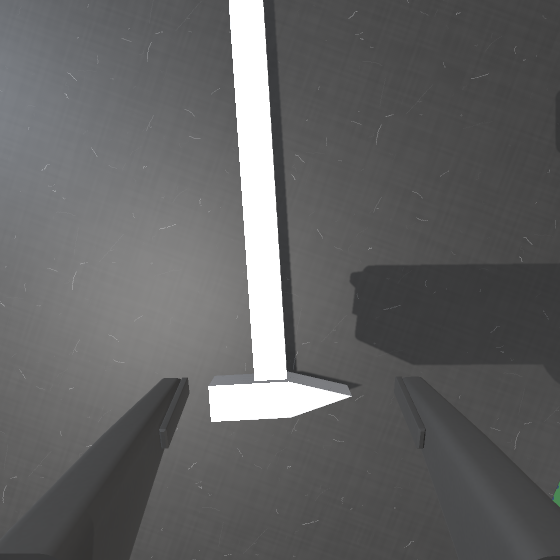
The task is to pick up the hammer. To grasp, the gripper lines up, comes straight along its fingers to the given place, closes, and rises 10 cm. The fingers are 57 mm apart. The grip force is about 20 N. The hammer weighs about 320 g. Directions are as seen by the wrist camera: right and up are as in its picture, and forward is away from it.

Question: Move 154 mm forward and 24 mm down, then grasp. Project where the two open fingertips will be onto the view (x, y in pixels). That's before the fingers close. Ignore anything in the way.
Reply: [239, 364] and [329, 363]

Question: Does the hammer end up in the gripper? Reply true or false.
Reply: true

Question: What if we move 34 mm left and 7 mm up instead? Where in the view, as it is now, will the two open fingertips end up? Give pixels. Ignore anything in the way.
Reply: [67, 360] and [271, 359]

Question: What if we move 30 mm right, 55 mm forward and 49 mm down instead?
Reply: [291, 471] and [432, 471]

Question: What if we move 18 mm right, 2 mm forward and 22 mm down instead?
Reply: [253, 461] and [456, 461]

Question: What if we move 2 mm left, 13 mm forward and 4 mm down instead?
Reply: [191, 386] and [376, 386]
